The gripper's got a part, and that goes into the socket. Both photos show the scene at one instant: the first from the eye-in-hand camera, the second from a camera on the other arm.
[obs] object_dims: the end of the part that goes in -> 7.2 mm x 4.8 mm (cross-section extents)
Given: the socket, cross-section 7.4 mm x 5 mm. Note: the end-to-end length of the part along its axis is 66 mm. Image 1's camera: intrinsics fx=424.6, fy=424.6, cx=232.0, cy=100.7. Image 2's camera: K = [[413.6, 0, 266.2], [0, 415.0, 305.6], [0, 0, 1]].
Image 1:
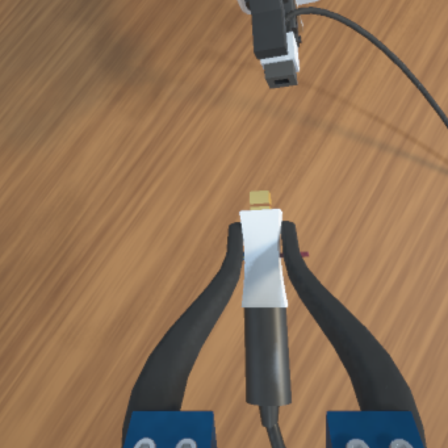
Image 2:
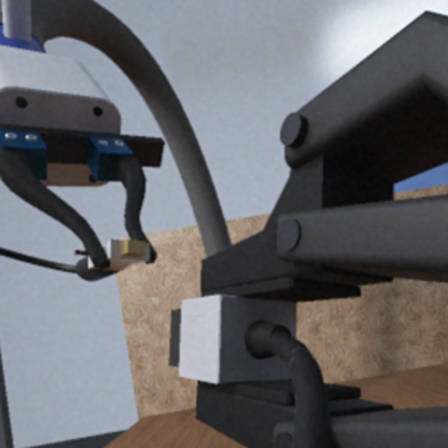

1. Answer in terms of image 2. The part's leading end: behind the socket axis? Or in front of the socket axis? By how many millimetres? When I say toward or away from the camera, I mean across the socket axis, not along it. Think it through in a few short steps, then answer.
Image 2: tip at (137, 247), socket at (199, 338)
Image 1: tip at (260, 192), socket at (281, 81)
Let g be the gap along the axis, d the offset away from image 2's camera, and s the offset downward in image 2
s ≈ -29.0 mm
In image 2 it looks 23.8 mm out along the axis: 0.46 g - 0.84 d - 0.29 s = 23.8
In image 1 it looks 41.4 mm out along the axis: 0.89 g - 0.08 d + 0.46 s = 41.4
Solving: g = 63.0 mm, d = 16.2 mm
=> Behind, 16.2 mm
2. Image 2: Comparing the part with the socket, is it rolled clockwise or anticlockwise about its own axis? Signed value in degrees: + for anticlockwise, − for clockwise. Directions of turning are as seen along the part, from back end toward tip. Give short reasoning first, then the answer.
Across its tip, its midline runs from (137, 253) to (137, 240)
Matched to the socket, that would run from (136, 253) to (137, 240)
So it's rolled about 2° clockwise
=> -2
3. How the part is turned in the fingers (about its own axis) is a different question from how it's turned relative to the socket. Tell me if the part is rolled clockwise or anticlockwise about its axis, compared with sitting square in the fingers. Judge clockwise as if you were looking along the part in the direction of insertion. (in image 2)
Anticlockwise
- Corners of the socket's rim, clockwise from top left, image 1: (273, 80), (287, 78), (289, 83), (275, 85)
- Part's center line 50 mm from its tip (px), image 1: (266, 342)
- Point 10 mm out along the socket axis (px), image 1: (282, 99)
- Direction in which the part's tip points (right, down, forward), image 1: [-0.01, -0.90, 0.43]
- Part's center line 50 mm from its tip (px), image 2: (100, 265)
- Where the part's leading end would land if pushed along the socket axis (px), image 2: (226, 204)
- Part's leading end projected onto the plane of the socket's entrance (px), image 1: (254, 51)
